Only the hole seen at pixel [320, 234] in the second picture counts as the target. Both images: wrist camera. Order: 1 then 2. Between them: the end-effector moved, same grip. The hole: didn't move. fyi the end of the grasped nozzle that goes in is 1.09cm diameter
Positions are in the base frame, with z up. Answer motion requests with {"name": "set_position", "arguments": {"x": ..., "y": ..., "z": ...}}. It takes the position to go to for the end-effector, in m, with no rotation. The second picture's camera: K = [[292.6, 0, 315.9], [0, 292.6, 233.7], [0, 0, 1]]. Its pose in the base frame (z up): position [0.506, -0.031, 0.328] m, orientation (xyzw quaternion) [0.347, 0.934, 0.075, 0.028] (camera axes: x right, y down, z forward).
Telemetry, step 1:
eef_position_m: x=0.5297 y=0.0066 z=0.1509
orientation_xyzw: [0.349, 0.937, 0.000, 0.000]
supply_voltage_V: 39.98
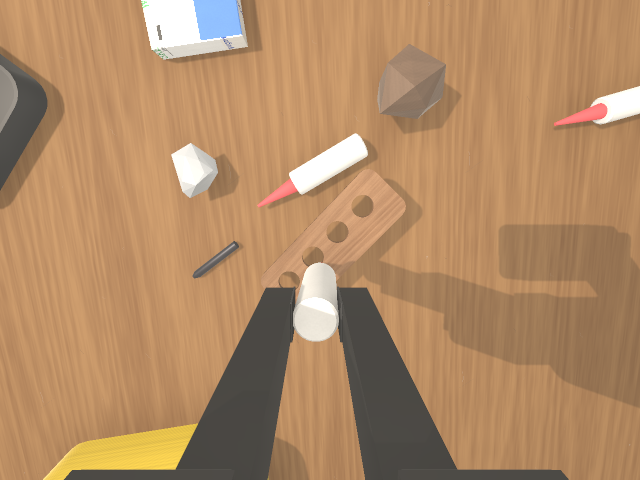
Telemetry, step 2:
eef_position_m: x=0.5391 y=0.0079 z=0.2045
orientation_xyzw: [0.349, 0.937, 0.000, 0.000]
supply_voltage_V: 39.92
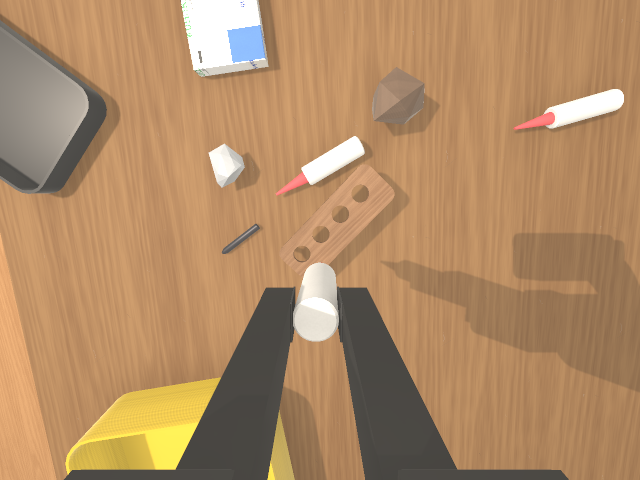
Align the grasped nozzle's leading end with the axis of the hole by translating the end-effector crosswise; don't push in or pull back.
{"name": "set_position", "arguments": {"x": 0.5310, "y": -0.0006, "z": 0.2045}}

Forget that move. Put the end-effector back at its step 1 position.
{"name": "set_position", "arguments": {"x": 0.5297, "y": 0.0066, "z": 0.1509}}

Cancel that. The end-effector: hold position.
{"name": "set_position", "arguments": {"x": 0.5391, "y": 0.0079, "z": 0.2045}}

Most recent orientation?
[0.349, 0.937, 0.000, 0.000]
